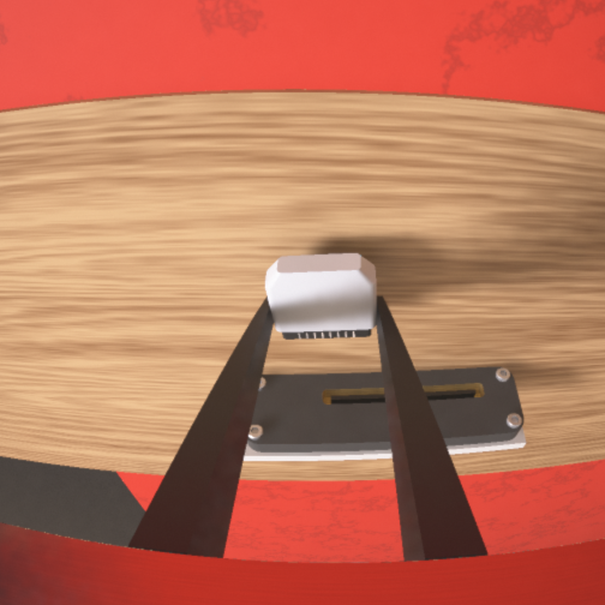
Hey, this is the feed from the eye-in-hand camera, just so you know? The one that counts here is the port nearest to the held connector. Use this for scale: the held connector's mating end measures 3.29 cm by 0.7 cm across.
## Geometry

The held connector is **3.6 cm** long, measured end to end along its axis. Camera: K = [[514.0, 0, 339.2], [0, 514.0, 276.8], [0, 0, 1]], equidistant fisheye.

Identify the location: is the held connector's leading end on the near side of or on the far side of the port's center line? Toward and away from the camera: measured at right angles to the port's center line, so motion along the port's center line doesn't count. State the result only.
near side
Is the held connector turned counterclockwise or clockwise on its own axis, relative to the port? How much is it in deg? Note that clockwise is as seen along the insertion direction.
clockwise, 2°
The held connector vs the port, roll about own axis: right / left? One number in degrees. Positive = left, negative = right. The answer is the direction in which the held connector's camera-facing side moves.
2
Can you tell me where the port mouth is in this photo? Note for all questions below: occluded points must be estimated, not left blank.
(359, 395)
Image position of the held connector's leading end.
(327, 331)
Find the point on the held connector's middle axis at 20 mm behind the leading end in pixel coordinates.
(322, 295)
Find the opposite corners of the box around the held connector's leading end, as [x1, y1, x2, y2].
[283, 322, 371, 339]
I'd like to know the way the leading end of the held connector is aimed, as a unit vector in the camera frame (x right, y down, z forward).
[0.06, 0.69, 0.72]
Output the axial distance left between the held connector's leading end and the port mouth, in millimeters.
50 mm
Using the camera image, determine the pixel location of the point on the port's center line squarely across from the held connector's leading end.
(364, 327)
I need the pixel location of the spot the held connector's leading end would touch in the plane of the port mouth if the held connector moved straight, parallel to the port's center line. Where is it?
(329, 399)
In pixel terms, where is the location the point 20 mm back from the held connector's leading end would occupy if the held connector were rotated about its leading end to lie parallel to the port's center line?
(326, 295)
